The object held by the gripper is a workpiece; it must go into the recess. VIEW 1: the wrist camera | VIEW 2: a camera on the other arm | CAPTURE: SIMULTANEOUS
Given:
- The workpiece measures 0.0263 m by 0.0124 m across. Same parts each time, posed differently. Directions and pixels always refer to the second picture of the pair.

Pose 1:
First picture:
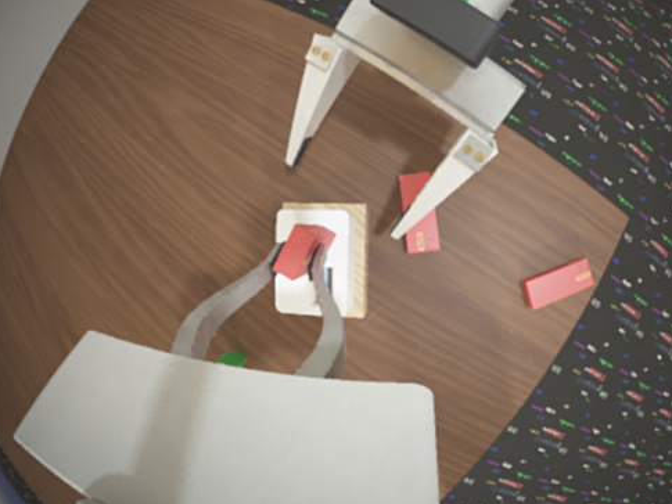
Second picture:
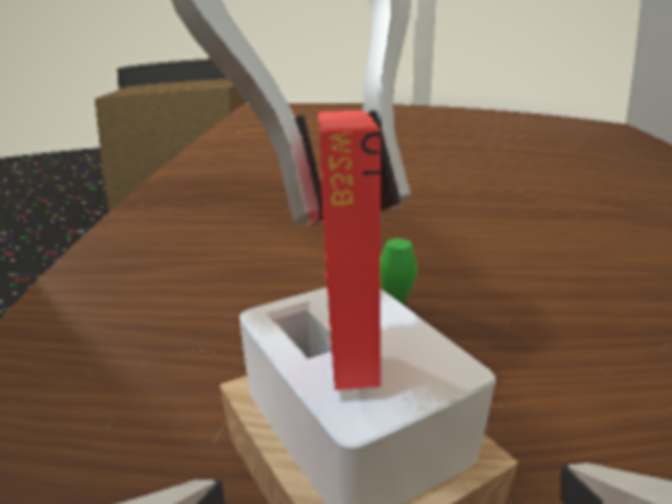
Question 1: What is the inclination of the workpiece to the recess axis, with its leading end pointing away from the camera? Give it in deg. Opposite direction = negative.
-1
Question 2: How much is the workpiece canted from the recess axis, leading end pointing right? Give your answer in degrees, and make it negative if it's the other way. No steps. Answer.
2
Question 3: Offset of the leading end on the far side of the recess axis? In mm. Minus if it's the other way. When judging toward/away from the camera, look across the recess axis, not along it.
-24.1
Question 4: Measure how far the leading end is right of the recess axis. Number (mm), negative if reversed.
13.7
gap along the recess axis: 3.9 mm

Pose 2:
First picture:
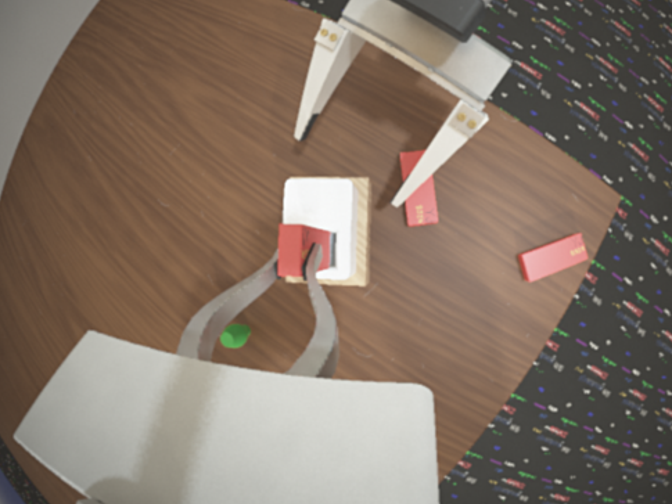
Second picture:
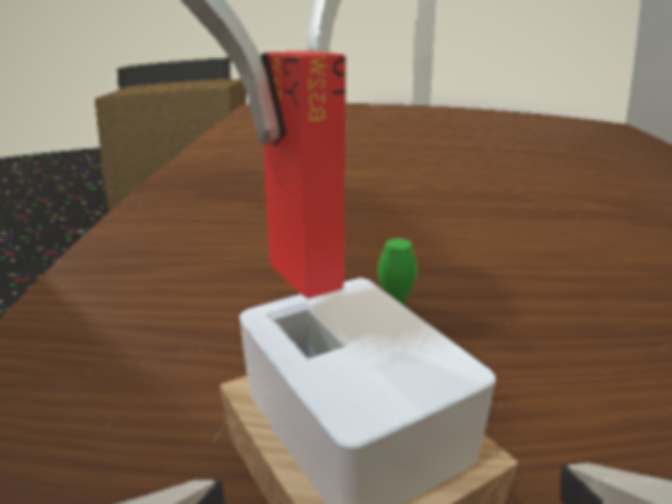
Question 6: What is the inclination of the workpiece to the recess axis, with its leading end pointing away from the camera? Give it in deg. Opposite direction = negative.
0
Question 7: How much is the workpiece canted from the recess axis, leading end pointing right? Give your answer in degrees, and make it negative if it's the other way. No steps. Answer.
0
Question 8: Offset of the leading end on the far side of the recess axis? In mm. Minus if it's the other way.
0.0
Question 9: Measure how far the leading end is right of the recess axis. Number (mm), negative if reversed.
0.0
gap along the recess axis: 18.3 mm

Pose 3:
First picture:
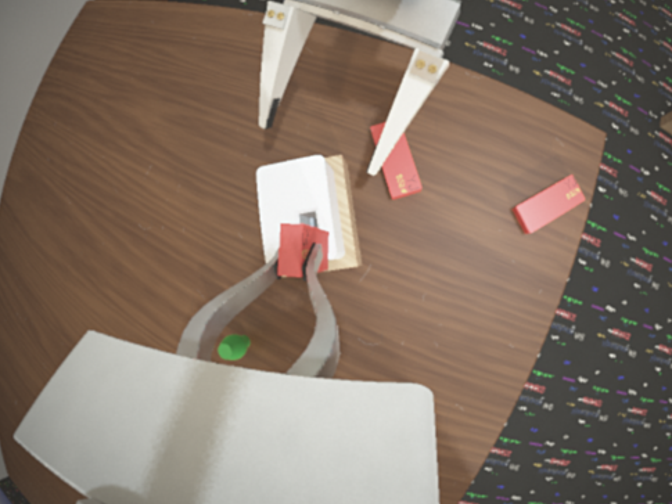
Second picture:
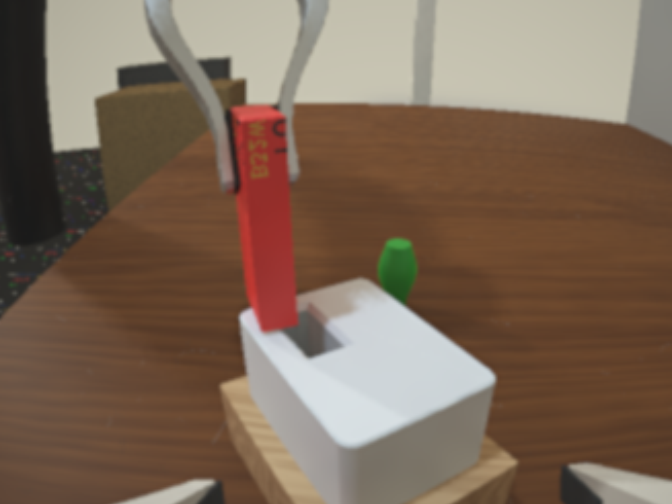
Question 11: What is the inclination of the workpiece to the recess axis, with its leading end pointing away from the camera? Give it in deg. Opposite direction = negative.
0
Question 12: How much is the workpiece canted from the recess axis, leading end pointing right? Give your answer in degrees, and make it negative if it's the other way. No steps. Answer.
1
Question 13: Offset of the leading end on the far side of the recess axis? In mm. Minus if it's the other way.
10.8
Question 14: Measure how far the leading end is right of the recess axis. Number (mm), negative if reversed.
-11.6
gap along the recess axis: 1.0 mm
